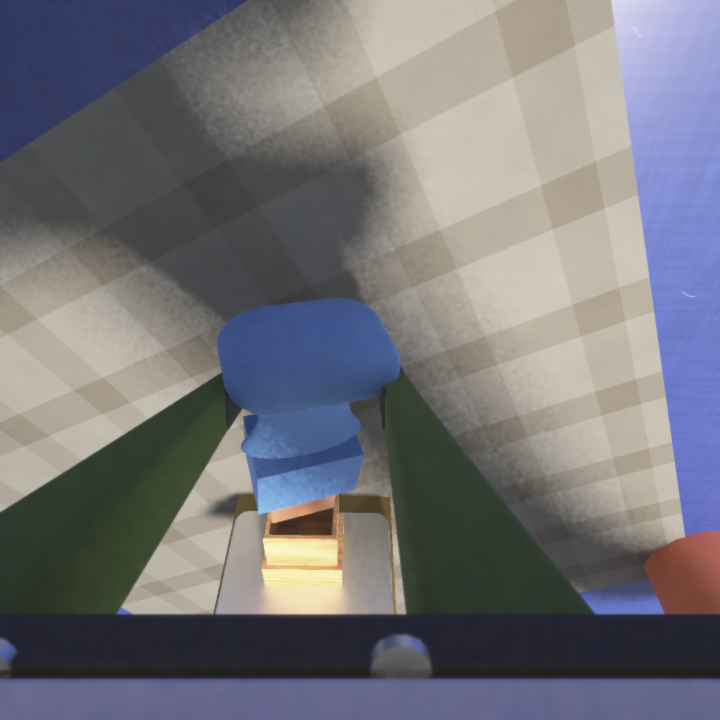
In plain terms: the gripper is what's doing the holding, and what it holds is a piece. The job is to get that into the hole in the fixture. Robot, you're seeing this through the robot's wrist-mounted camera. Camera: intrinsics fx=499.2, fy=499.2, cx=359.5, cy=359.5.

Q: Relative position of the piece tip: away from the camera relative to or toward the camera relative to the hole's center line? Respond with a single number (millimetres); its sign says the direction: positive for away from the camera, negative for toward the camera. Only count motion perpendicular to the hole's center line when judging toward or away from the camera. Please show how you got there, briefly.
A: Tip at (297, 496), hole at (302, 515)
Gap along the axis ≈ 10.0 mm
Pushed straight in, it lands at (299, 510)
Its miss has a component of 5.1 px away from the camera
Scale that way ≈ 2.14 px/mm
Offset = 5.1 / 2.14 = 2.4 mm
Answer: 2.4

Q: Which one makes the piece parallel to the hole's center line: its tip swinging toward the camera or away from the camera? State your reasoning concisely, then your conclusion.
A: Tip at (297, 496)
50 mm back along its center line: (303, 423)
If it were straight, that would be at (289, 408)
The difference has a component of 15.1 px toward the camera
At about 2.22 px/mm, that's 15.1 / 2.22 = 6.8 mm
Its back end leans asin(6.8 / 50) = 8° that way, so its tip points away from the camera
Answer: Toward

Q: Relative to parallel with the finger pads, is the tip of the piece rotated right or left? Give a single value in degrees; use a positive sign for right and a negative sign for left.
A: -7

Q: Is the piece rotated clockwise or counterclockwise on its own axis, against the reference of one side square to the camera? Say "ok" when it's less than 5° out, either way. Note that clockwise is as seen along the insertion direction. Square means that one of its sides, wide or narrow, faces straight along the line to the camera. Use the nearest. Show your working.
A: Across its tip, its midline runs from (268, 503) to (326, 489)
Square to the camera, that would run from (267, 494) to (327, 497)
So it's rolled about 19° counterclockwise
Answer: Counterclockwise

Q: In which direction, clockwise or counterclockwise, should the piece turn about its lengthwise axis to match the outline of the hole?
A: Clockwise

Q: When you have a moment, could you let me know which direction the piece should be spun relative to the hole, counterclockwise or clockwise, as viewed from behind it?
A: Clockwise

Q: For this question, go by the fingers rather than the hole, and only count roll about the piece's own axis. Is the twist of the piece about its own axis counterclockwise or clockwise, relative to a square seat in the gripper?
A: Counterclockwise

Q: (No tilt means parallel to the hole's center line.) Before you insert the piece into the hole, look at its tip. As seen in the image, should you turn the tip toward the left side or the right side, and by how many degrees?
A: The right side, 5 degrees
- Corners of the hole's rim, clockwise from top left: (274, 495), (334, 496), (332, 535), (268, 534)
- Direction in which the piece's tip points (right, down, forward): [-0.13, 0.67, 0.73]
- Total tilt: 9°
